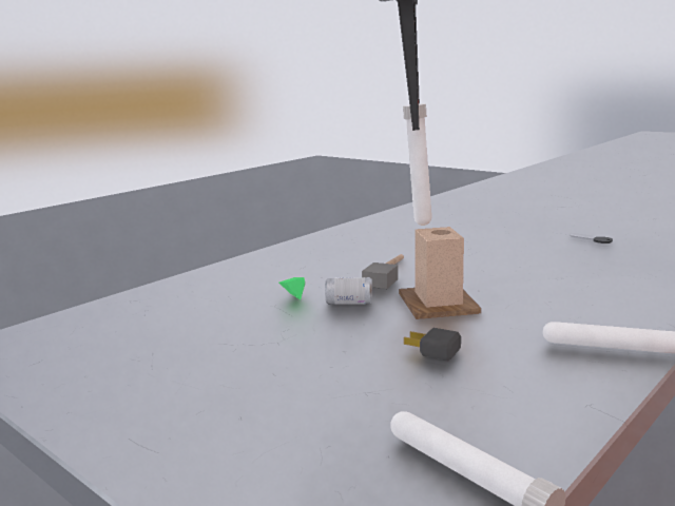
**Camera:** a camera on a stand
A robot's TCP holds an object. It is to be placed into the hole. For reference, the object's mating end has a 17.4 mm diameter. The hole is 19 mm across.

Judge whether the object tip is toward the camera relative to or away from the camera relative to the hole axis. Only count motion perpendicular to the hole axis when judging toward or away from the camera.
away

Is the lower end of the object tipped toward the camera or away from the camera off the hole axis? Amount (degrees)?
0 deg

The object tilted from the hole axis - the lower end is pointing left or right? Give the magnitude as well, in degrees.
right, 4 deg
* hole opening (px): (441, 232)
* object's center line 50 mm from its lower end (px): (419, 174)
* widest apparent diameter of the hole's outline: 20 px
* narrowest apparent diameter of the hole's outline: 5 px
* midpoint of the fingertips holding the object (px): (416, 128)
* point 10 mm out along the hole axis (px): (441, 222)
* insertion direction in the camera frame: [0.04, 0.96, 0.29]
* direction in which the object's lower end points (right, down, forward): [0.11, 0.96, 0.27]
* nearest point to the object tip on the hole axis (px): (441, 228)
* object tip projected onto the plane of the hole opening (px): (423, 228)
